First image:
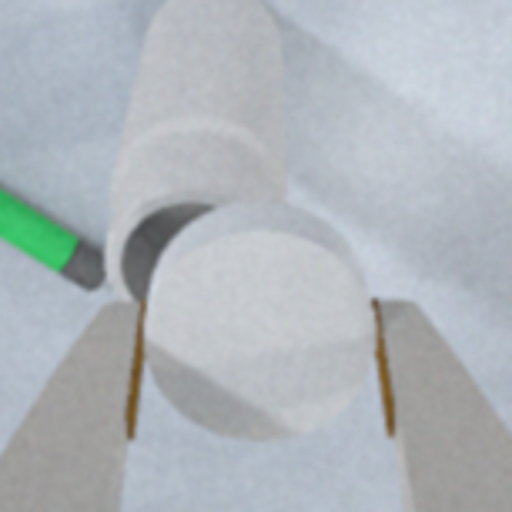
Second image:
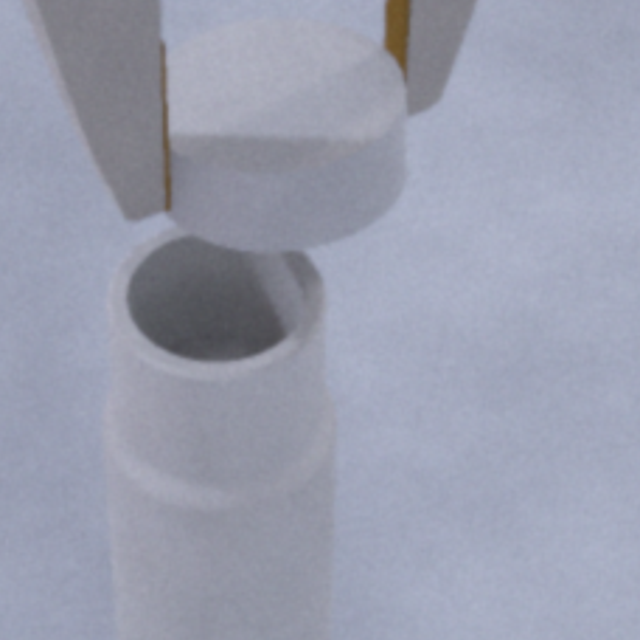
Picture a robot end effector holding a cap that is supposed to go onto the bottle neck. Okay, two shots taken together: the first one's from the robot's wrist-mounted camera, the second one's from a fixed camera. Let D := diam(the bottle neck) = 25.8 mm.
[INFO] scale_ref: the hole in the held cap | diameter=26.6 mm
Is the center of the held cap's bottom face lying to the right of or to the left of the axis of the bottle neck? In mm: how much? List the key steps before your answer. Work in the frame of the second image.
Leading end at (280, 172), bottle neck at (216, 295)
Gap along the axis ≈ 13.6 mm
Pushed straight on, it lands at (280, 255)
Its miss has a component of 63.4 px to the right
Scale that way ≈ 8.48 px/mm
Offset = 63.4 / 8.48 = 7.5 mm
Answer: 7.5 mm right
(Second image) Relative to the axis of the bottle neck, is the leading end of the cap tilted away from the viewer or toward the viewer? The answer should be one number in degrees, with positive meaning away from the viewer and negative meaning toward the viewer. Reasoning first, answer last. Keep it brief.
Leading end at (280, 172)
10 mm back along its center line: (274, 101)
If it were straight, that would be at (280, 108)
The difference has a component of 7.3 px away from the viewer
At about 6.08 px/mm, that's 7.3 / 6.08 = 1.2 mm
Its rear end leans asin(1.2 / 10) = 7° that way, so its leading end points toward the viewer
Answer: -7
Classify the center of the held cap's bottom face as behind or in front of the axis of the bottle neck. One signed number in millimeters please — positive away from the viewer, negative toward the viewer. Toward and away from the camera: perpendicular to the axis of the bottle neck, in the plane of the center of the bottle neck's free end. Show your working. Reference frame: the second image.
The second image: leading end at (280, 172), bottle neck at (216, 295)
The first image: leading end at (259, 303), bottle neck at (192, 266)
Let g be the gap along the axis, d the offset away from the second image's camera, and s the offset to the right in the second image
s ≈ 7.5 mm
In the second image it looks 14.0 mm out along the axis: 0.69 g + 0.73 d - 0.01 s = 14.0
In the first image it looks 4.2 mm out along the axis: 0.51 g - 0.8 d + 0.33 s = 4.2
Solving: g = 13.5 mm, d = 6.5 mm
Answer: 6.5
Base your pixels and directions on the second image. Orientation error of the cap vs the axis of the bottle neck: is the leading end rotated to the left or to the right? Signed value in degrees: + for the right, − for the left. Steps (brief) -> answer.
Leading end at (280, 172)
10 mm back along its center line: (274, 101)
If it were straight, that would be at (280, 108)
The difference has a component of 5.5 px to the left
At about 8.87 px/mm, that's 5.5 / 8.87 = 0.6 mm
Its rear end leans asin(0.6 / 10) = 3° that way, so its leading end points to the right
Answer: 3
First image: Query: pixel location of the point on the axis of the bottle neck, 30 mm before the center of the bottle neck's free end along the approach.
(182, 389)
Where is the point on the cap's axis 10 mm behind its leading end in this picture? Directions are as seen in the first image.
(259, 336)
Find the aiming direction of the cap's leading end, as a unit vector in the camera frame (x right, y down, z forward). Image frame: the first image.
[-0.07, -0.41, 0.91]
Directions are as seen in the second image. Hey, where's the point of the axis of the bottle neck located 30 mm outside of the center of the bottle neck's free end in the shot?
(212, 106)
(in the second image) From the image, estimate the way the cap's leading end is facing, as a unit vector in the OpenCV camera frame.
[0.01, 0.74, 0.68]
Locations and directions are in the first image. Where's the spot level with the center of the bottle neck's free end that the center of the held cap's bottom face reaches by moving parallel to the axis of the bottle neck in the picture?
(259, 253)
